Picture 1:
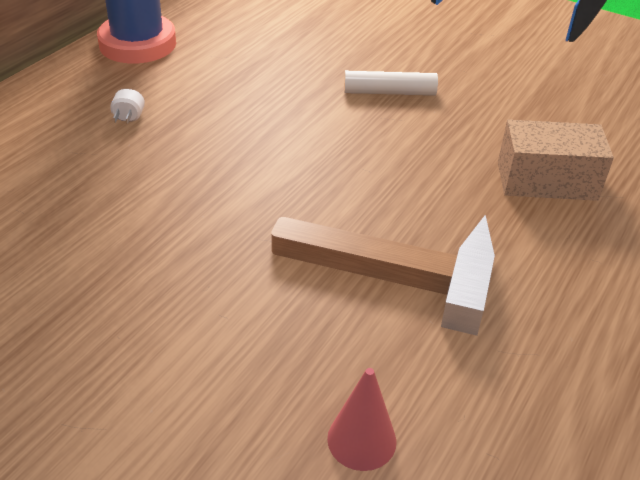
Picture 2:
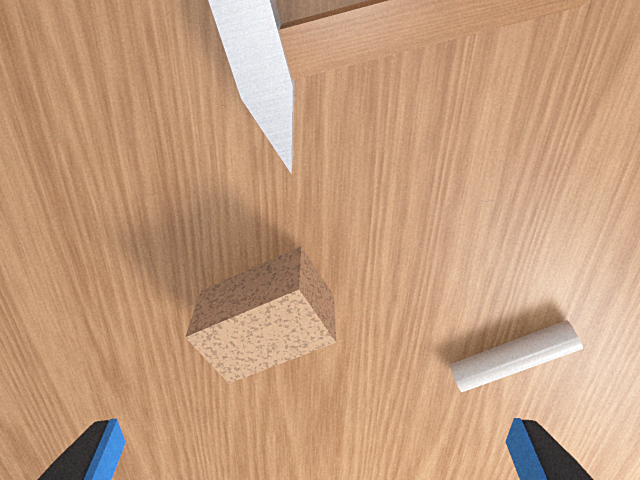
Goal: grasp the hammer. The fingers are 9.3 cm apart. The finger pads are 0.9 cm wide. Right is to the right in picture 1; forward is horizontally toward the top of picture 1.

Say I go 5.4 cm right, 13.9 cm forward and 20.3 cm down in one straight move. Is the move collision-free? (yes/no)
no
